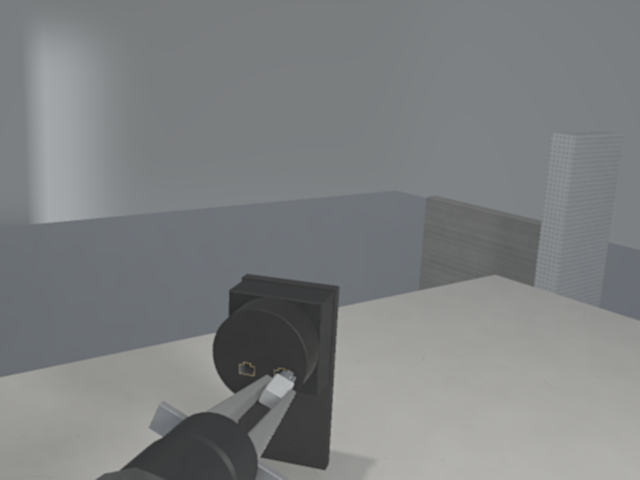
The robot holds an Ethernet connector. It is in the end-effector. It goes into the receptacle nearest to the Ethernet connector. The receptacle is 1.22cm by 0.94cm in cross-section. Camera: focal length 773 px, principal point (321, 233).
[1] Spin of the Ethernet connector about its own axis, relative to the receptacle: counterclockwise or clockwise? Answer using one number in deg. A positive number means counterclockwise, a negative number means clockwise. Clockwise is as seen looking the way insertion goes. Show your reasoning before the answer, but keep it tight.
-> Across its tip, its midline runs from (281, 373) to (294, 380)
Matched to the receptacle, that would run from (281, 375) to (295, 378)
So it's rolled about 22° clockwise
So: -22

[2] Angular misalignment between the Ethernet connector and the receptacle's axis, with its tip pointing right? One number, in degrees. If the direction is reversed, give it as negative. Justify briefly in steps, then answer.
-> Tip at (288, 376)
30 mm back along its center line: (276, 392)
If it were straight, that would be at (275, 391)
The difference has a component of 0.5 px right
At about 1.25 px/mm, that's 0.5 / 1.25 = 0.4 mm
Its back end leans asin(0.4 / 30) = 1° that way, so its tip points left
So: -1

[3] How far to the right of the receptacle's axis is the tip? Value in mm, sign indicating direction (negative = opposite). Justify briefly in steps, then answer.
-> Tip at (288, 376), receptacle at (281, 375)
Gap along the axis ≈ 0.2 mm
Pushed straight in, it lands at (288, 376)
Its miss has a component of 6.5 px right
Scale that way ≈ 1.2 px/mm
Offset = 6.5 / 1.2 = 5.4 mm
So: +5.4

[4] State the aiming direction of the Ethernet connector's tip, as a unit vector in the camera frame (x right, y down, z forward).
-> [0.26, -0.21, 0.94]

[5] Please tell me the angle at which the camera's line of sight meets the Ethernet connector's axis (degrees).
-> 29 deg
